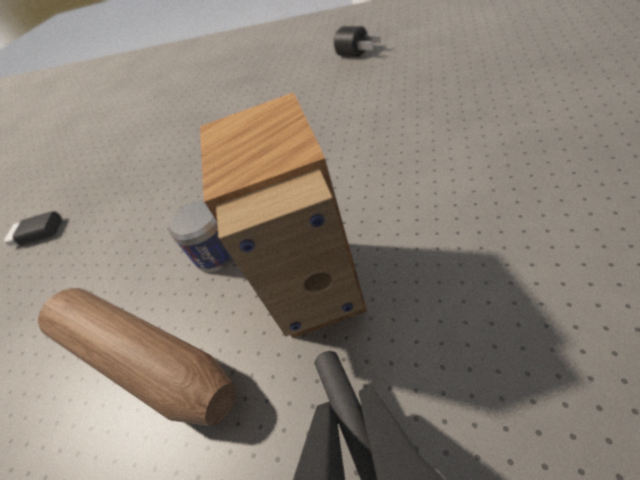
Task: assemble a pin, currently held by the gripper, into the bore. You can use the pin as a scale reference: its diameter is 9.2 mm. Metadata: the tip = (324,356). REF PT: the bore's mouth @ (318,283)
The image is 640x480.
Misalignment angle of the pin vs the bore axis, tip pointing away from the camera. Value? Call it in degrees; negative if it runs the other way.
1
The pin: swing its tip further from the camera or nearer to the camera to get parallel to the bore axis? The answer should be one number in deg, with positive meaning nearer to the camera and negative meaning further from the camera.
1
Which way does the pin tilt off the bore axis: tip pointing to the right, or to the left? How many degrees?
7° left
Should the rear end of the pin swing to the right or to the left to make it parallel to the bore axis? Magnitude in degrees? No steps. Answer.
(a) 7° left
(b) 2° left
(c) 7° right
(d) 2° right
a
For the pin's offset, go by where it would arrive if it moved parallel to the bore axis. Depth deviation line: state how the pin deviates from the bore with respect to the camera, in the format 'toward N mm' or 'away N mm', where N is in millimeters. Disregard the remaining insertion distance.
away 31.8 mm
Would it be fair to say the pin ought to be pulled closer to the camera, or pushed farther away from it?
pulled
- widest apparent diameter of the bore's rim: 29 px
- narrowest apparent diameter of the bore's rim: 18 px
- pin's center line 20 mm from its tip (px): (346,408)
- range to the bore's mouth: 11.8 cm
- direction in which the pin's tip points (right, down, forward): [-0.36, -0.64, 0.68]
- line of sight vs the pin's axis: 63°
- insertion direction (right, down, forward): [-0.25, -0.69, 0.68]
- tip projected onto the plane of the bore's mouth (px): (318,335)
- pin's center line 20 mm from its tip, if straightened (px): (340,411)
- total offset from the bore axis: 32.3 mm
